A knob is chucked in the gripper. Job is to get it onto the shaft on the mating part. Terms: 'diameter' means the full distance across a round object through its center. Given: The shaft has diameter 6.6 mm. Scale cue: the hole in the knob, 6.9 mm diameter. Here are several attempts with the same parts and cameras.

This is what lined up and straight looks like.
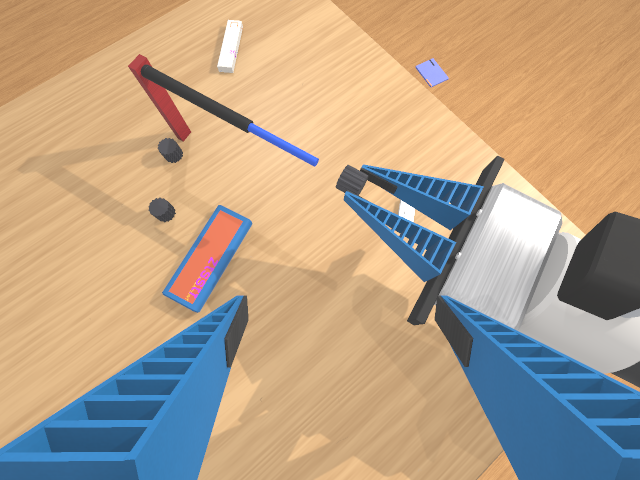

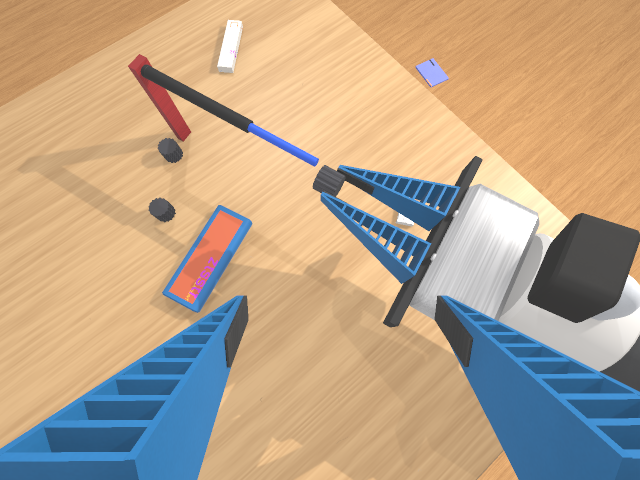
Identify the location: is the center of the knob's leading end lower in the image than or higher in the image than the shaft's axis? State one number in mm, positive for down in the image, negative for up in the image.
8
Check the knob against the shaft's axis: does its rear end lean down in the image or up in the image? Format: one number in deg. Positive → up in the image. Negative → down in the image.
0
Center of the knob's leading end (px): (319, 176)
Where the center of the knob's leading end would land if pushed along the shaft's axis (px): (309, 171)

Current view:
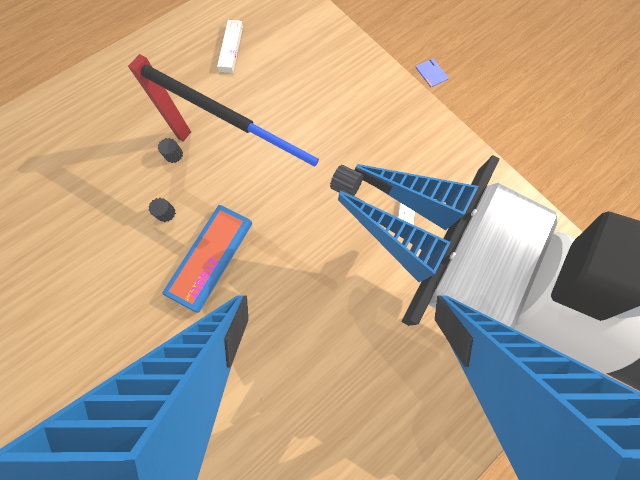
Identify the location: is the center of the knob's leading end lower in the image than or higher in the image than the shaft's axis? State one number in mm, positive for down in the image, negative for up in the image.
2
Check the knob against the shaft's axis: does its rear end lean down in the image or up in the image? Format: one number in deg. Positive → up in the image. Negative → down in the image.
2
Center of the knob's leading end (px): (336, 176)
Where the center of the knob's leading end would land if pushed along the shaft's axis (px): (315, 165)

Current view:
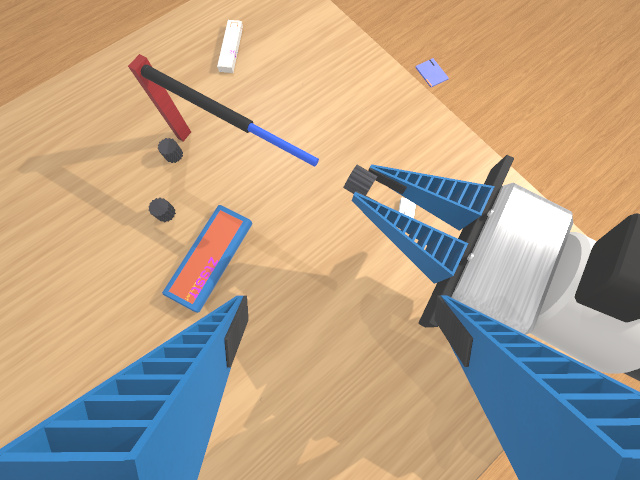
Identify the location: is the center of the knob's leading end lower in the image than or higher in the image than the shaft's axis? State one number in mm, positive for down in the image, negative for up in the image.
-3
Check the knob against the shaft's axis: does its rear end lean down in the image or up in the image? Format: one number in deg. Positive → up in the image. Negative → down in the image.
-2
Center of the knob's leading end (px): (350, 176)
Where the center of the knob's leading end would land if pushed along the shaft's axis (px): (317, 158)
